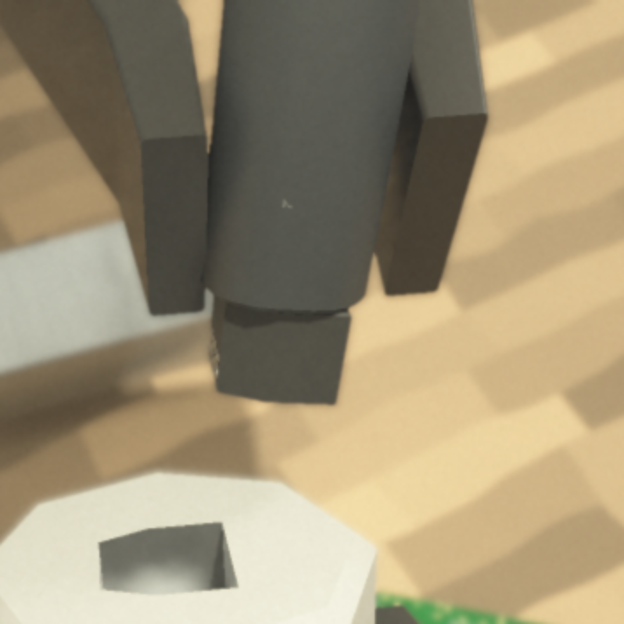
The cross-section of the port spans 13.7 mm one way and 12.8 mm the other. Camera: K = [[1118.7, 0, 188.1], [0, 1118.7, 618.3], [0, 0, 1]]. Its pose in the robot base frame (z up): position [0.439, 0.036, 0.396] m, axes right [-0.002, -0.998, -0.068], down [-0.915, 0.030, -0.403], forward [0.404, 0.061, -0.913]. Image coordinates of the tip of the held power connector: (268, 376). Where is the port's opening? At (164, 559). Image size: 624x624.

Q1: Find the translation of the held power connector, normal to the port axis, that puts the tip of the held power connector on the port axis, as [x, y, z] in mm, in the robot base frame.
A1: [-15.9, 10.7, 10.9]
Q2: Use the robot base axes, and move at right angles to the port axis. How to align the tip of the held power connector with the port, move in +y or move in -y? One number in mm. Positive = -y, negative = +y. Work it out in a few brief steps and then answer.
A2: Move right ≈ -11.4 mm, along [0.03, -1.00, -0.02]
Move away from the camera ≈ -18.9 mm, along [0.83, 0.03, -0.56]
y: -11.4 × -1.0 + -18.9 × 0.03 = 10.8 mm
Answer: -10.8
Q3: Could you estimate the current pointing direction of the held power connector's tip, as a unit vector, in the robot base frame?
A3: [-0.47, 0.14, -0.87]
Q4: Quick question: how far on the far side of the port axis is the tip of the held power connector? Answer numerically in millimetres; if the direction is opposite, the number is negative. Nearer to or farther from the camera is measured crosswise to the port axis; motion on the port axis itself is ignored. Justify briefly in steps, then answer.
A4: Tip at (268, 376), port at (164, 559)
Gap along the axis ≈ 11.1 mm
Pushed straight in, it lands at (270, 472)
Its miss has a component of 81.2 px away from the camera
Scale that way ≈ 4.3 px/mm
Offset = 81.2 / 4.3 = 18.9 mm
Answer: 18.9
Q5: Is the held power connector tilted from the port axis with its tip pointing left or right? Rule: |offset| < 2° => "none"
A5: Left
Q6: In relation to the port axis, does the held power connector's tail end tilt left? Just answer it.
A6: No
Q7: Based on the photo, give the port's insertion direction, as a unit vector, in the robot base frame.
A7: [-0.56, 0.00, -0.83]
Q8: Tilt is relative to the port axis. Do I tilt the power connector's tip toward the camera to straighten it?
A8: Yes.
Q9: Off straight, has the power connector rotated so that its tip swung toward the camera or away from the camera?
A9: Away from the camera
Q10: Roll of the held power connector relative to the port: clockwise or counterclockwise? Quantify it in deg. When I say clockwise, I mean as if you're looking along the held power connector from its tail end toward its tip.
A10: 0°
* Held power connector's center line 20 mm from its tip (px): (295, 182)
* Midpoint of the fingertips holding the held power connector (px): (304, 224)
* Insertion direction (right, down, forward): [0.06, 0.85, 0.53]
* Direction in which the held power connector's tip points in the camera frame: [-0.08, 0.79, 0.61]
